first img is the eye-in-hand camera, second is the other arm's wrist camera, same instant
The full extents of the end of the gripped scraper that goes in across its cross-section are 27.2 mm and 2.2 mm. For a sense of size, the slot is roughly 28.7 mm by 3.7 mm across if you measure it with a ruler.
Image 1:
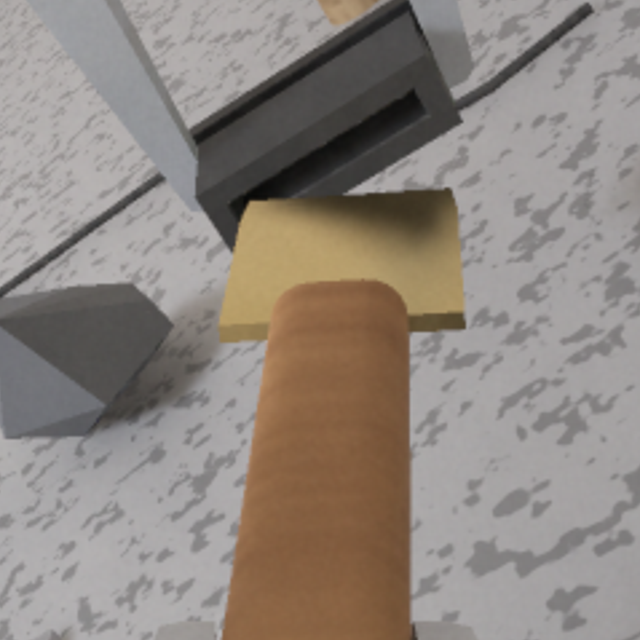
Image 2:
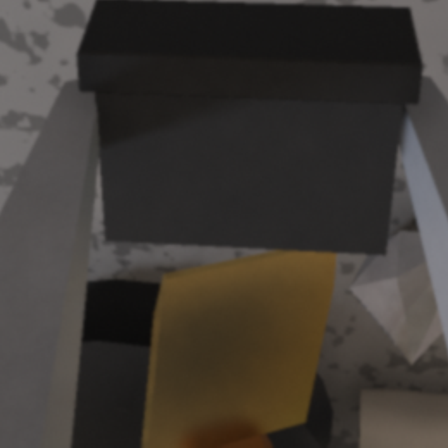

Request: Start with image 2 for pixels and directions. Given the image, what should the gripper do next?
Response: Swing the gripped scraper's rear end 6 degrees right, pivoting on its tip. Twist it 27 degrees counterclockwise, as seen from its rear end. Move the gripped scraper 1.2 mm left and 3.2 mm closer to the camera. Then guide it straight in.
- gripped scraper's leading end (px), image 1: [349, 198]
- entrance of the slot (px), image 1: [326, 160]
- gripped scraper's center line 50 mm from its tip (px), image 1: [336, 381]
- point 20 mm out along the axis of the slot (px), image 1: [334, 211]
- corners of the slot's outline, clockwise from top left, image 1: [229, 204], [414, 90], [428, 114], [243, 227]
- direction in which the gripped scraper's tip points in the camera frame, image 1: [0.11, -0.57, 0.81]
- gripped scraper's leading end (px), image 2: [253, 257]
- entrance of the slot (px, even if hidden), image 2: [245, 221]
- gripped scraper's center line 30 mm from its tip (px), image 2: [230, 405]
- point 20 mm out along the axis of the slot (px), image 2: [243, 331]
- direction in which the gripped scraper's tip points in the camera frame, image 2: [0.08, -0.86, -0.50]
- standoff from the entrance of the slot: 9.2 mm
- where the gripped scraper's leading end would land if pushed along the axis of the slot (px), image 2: [254, 205]
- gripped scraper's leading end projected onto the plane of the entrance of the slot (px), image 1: [345, 175]
